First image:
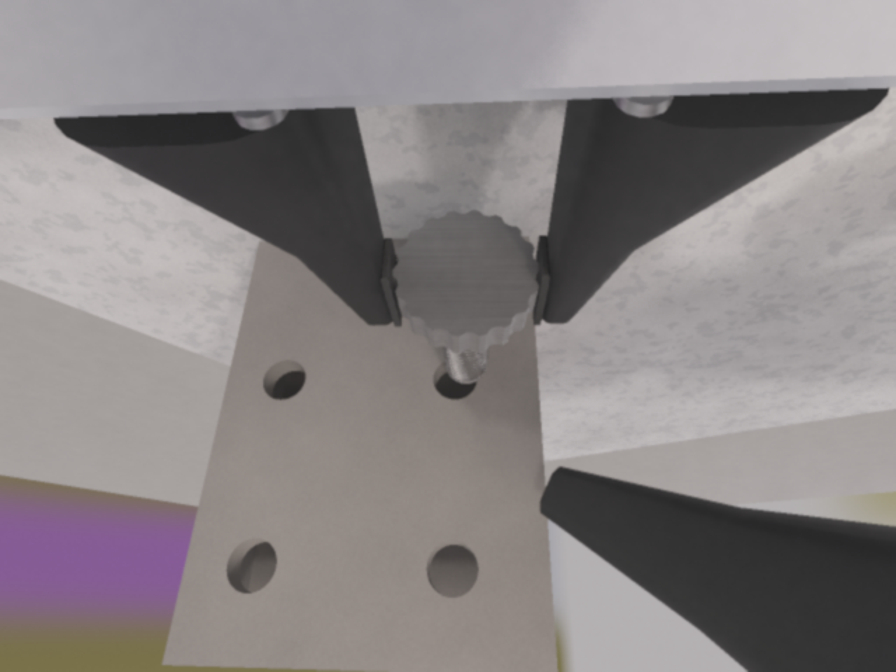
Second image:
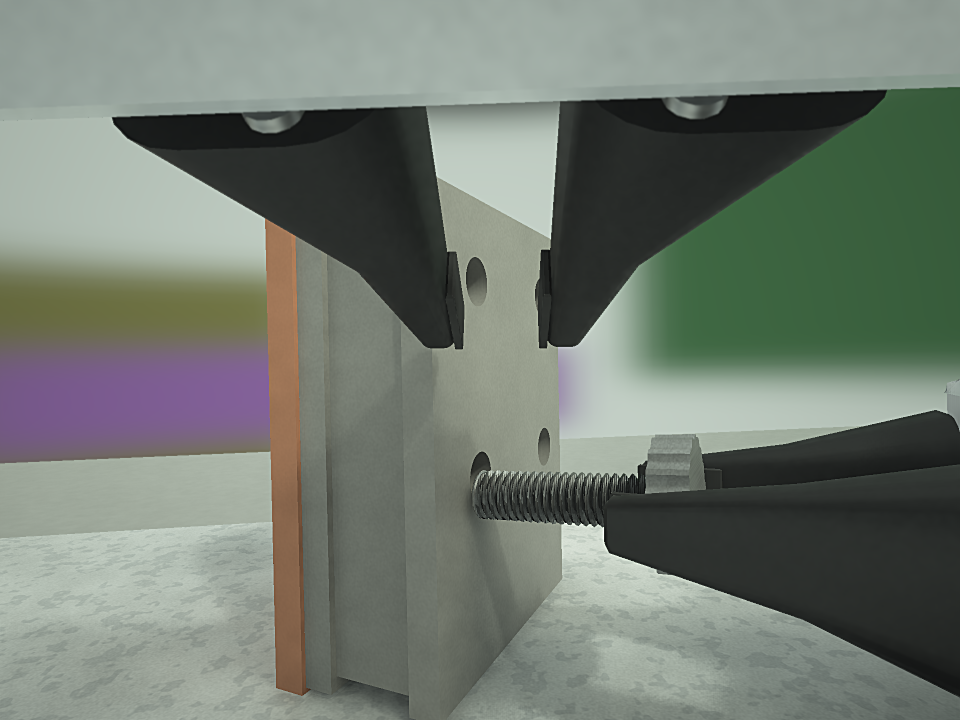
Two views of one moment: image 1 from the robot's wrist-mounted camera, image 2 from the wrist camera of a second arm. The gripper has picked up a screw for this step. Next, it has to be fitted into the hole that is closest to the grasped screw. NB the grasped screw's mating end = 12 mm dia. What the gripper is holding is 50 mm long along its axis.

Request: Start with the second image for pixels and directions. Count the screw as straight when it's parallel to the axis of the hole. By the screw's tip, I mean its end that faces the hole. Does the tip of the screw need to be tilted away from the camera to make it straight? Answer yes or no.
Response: no
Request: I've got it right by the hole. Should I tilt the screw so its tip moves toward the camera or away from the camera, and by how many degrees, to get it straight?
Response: Tip toward the camera, 2°
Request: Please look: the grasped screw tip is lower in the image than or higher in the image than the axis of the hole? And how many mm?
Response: Lower, 4 mm
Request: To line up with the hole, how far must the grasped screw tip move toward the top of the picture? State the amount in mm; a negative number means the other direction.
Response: +4
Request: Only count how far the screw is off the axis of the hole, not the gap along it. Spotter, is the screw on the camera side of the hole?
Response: Yes
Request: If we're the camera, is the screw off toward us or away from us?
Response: toward us
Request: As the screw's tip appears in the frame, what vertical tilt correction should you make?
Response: Tip tilted up
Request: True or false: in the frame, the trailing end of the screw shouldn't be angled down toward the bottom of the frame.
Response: False
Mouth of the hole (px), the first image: x=455, y=378
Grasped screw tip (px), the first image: x=466, y=364
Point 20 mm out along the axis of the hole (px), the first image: x=451, y=347
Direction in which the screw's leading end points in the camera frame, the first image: [0.03, 0.42, 0.91]
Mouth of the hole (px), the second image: x=480, y=476
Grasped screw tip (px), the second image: x=481, y=494
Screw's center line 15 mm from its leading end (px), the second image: x=539, y=496
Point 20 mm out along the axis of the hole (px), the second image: x=557, y=482
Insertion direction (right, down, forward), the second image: [-0.90, 0.01, 0.43]
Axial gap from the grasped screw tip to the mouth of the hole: 2 mm
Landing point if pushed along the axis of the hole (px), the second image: x=475, y=493
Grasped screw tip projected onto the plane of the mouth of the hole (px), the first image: x=466, y=366
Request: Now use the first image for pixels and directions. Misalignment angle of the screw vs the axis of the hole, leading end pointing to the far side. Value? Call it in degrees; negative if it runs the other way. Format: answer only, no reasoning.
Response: +3
